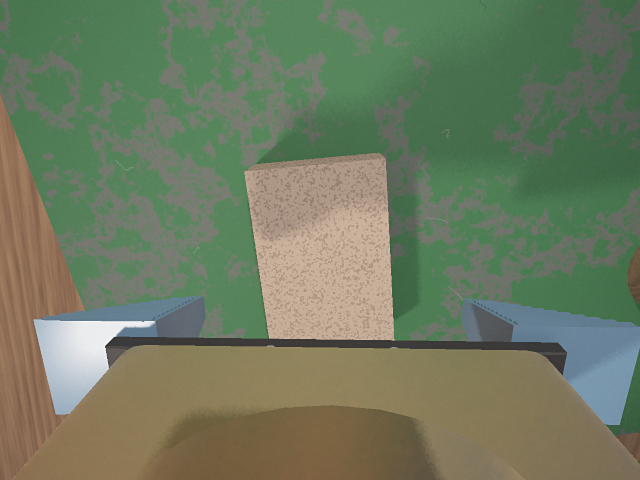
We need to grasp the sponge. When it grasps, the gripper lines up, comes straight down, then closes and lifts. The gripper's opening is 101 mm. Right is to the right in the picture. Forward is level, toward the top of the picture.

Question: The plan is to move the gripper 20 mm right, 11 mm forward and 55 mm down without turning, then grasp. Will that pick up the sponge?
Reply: No

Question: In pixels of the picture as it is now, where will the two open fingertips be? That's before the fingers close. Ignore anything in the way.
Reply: [272, 240] and [471, 241]
